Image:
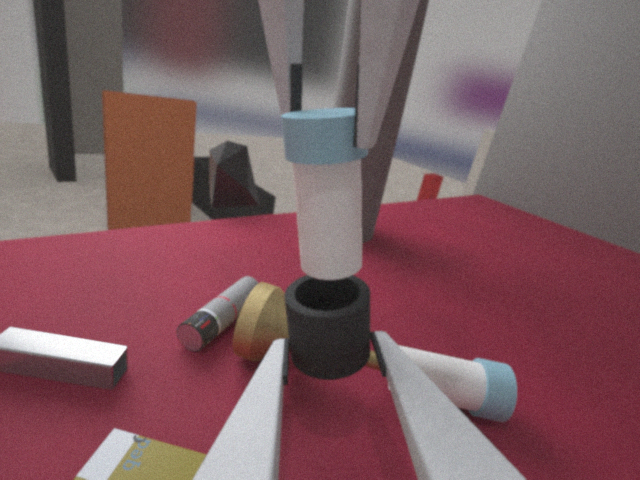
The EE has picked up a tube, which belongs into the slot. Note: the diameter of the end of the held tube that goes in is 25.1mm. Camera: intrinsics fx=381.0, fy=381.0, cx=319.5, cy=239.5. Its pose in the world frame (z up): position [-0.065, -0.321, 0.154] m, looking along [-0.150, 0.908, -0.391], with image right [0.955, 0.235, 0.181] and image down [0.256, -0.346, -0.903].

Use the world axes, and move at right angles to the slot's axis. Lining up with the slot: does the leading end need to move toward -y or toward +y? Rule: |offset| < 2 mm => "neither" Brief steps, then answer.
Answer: Move to the right ≈ -2.4 mm, along [0.94, 0.23, 0.23]
Move further from the camera ≈ -5.7 mm, along [-0.24, 0.97, 0.01]
y: -2.4 × 0.23 + -5.7 × 0.97 = -6.1 mm
Answer: -y
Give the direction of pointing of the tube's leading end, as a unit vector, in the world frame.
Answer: [0.22, 0.07, -0.97]
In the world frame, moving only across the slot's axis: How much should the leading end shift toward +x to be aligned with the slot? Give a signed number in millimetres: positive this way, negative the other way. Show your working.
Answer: Move to the right ≈ -2.4 mm, along [0.94, 0.23, 0.23]
Move further from the camera ≈ -5.7 mm, along [-0.24, 0.97, 0.01]
x: -2.4 × 0.94 + -5.7 × -0.24 = -0.9 mm
Answer: -0.9
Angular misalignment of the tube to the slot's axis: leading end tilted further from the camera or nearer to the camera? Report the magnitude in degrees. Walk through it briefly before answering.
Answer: If it were straight, the tube would be seen about 62° from end-on
It's seen about 62° from end-on
Its tail end leans 62 - 62 = 0°
Answer: 0 deg
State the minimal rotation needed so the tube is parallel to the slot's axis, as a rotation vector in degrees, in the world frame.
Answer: [0, 0, 0]
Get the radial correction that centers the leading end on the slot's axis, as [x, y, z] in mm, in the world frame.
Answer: [-0.9, -6.1, -0.6]
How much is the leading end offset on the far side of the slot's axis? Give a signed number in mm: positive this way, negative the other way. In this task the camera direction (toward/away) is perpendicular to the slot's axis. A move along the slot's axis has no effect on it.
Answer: +5.7
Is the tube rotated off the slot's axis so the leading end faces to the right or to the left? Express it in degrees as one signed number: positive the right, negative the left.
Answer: 0
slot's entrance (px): (327,291)
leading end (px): (331,266)
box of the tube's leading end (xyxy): [304, 254, 358, 280]
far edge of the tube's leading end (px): (330,254)
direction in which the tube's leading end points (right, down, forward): [0.05, 0.91, 0.41]
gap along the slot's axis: 8.6 mm
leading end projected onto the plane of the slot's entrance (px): (332,284)
